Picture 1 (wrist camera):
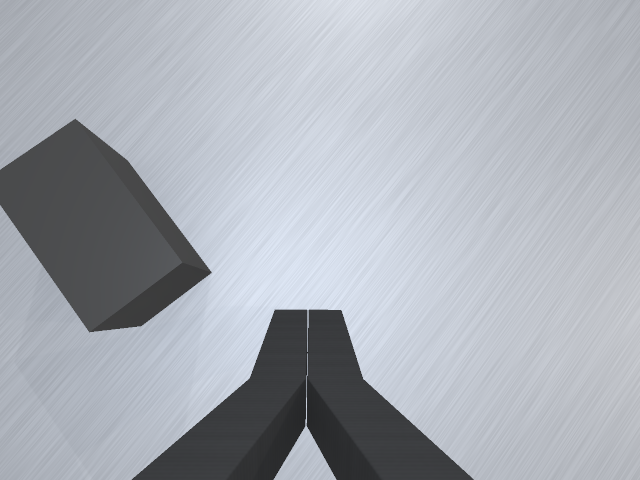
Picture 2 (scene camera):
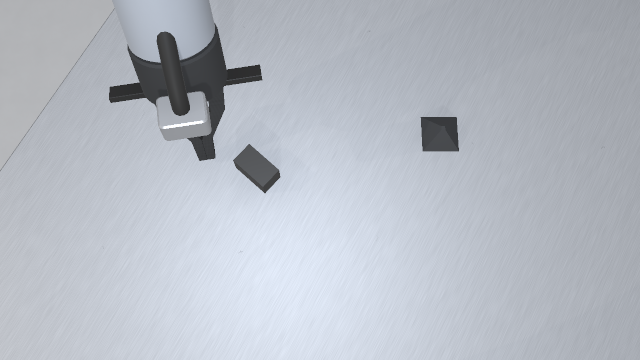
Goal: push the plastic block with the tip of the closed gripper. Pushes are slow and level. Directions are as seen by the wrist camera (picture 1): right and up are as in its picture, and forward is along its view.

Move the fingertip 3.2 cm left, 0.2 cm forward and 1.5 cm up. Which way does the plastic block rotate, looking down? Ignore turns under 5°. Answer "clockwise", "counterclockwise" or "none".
none

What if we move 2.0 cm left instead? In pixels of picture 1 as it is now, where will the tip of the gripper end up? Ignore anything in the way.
[223, 329]
